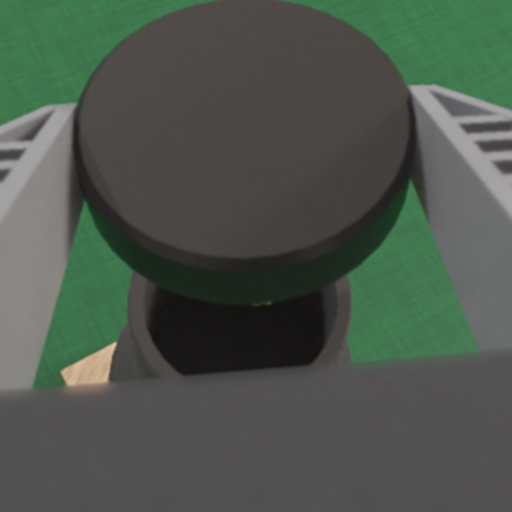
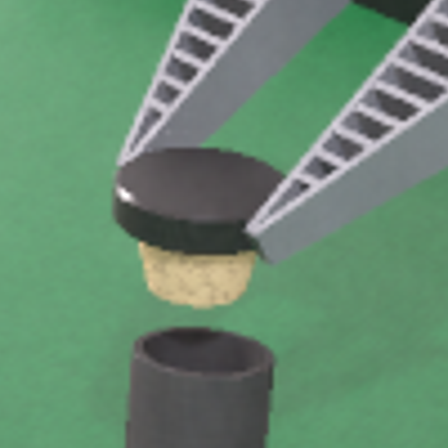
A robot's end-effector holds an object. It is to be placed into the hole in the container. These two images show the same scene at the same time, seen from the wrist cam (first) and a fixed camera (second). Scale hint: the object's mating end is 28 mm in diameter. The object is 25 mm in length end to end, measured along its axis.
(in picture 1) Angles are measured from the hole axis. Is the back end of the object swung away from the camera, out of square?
Yes
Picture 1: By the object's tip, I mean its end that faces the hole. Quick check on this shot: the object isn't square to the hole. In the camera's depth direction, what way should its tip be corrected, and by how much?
Away from the camera, 5°
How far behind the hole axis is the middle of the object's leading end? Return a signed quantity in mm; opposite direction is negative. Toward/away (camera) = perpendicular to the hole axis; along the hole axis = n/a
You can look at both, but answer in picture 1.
3.2
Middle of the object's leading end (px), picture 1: (253, 230)
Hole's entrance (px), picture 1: (241, 297)
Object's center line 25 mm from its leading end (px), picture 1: (246, 115)
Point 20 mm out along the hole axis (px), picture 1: (248, 240)
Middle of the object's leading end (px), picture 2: (196, 284)
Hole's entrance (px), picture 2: (203, 351)
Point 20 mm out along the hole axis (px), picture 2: (211, 267)
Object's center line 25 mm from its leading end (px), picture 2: (202, 181)
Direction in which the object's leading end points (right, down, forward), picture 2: [-0.08, 0.84, 0.54]
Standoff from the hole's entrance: 16.3 mm
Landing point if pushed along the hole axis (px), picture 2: (191, 352)
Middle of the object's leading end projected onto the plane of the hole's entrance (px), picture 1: (247, 277)
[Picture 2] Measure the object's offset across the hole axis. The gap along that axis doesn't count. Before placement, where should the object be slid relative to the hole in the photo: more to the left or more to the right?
It should be slid more to the right.
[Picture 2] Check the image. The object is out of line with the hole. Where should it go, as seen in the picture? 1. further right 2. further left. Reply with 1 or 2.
1
